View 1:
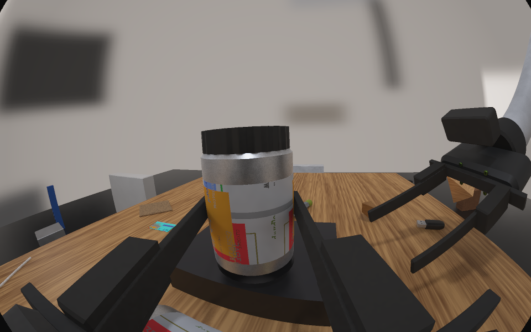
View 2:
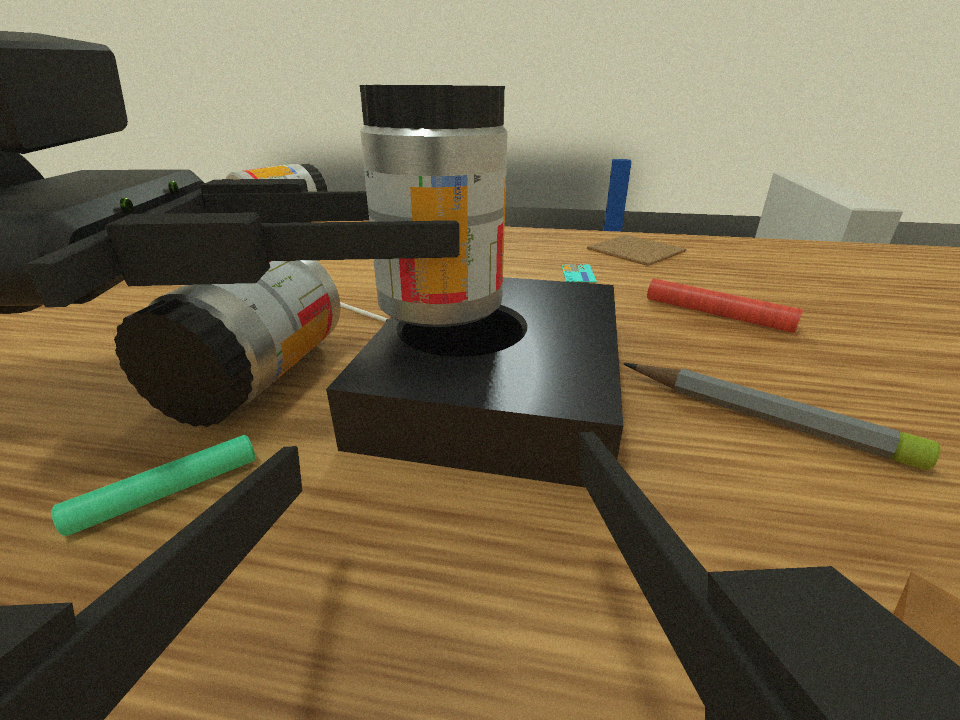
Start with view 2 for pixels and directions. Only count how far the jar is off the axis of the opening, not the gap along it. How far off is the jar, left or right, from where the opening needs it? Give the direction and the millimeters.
9 mm left
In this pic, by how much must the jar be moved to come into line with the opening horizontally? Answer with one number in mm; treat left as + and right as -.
-9 mm
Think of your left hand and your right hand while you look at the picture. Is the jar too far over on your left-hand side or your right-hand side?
It's too far over on the left-hand side.
